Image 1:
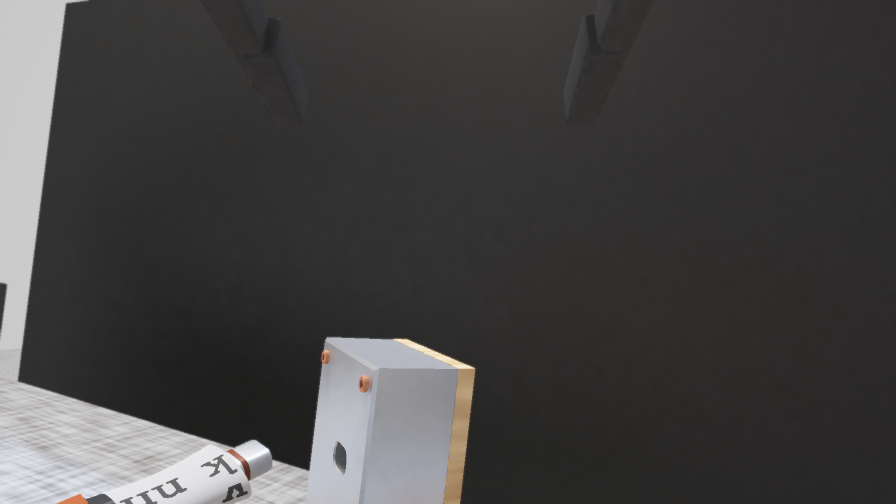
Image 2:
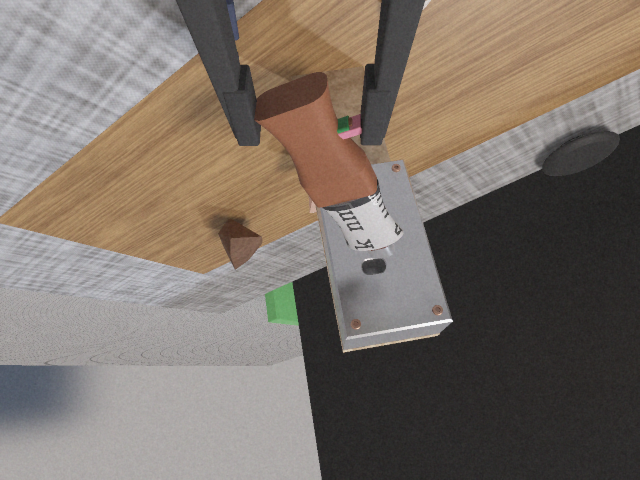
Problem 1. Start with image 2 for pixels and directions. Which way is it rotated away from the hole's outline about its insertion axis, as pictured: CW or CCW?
CW

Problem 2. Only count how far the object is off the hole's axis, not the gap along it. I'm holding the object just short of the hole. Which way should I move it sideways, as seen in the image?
Left.

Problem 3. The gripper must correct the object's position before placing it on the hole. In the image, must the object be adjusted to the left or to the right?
To the left

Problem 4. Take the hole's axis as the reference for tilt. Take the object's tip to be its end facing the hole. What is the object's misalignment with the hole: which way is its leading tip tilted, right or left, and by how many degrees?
Right, 26 degrees

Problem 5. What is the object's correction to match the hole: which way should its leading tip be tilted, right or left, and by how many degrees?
Left, 26 degrees

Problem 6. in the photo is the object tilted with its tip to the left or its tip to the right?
right

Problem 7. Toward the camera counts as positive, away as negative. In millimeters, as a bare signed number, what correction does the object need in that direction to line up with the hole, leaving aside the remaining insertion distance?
-1.5

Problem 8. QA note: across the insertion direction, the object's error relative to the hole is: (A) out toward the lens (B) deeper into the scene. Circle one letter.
A

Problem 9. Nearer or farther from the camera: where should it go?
farther

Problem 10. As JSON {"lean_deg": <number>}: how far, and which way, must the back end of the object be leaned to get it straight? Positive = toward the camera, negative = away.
{"lean_deg": 2}
